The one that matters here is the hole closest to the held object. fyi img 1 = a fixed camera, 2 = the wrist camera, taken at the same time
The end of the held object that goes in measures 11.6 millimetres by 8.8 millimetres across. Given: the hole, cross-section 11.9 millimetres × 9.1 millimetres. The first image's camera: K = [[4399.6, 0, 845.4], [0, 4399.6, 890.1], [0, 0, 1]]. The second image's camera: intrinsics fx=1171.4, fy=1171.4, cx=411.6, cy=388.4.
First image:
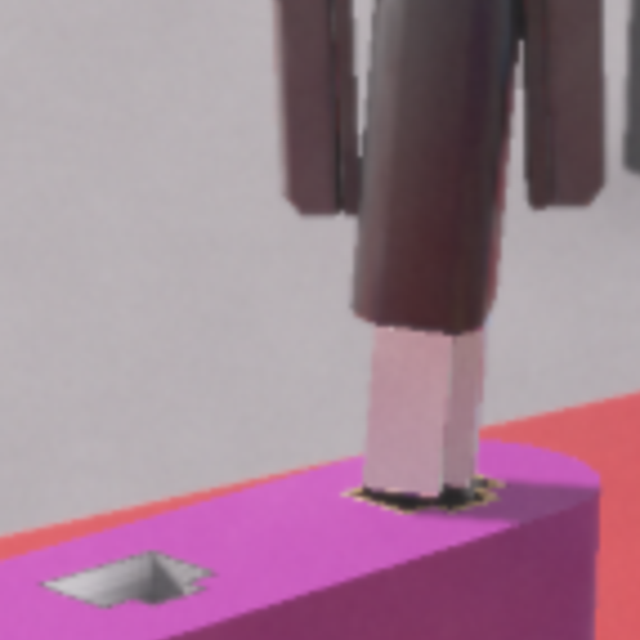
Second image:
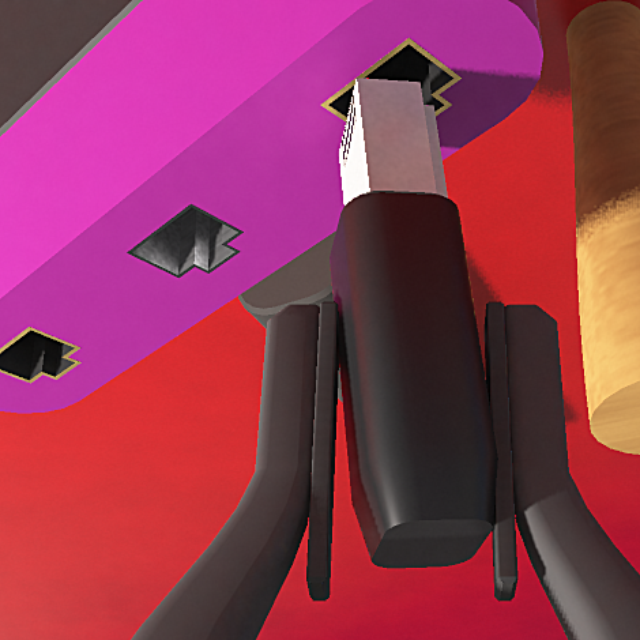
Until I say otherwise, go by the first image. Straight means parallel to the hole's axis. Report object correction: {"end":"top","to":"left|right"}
{"end":"top","to":"left"}

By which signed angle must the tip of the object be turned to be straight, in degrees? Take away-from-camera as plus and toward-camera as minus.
-2°

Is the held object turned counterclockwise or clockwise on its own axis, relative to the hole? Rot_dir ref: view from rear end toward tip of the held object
counterclockwise

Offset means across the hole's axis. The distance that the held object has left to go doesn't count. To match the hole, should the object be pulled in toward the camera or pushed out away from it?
Pushed out

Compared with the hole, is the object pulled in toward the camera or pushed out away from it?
Pulled in
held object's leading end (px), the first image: [409, 471]
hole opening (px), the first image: [424, 488]
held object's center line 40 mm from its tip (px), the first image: [447, 22]
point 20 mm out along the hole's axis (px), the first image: [429, 267]
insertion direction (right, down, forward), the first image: [-0.06, 0.92, 0.39]
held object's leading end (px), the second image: [378, 116]
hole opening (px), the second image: [390, 91]
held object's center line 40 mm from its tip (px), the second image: [420, 458]
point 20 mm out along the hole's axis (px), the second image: [399, 243]
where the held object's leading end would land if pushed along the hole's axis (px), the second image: [377, 102]
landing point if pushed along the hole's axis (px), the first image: [409, 494]

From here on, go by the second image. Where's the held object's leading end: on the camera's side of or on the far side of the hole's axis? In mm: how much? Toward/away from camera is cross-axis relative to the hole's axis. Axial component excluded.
far side, 1.5 mm

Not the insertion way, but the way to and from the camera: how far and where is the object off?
1.5 mm too far from the camera
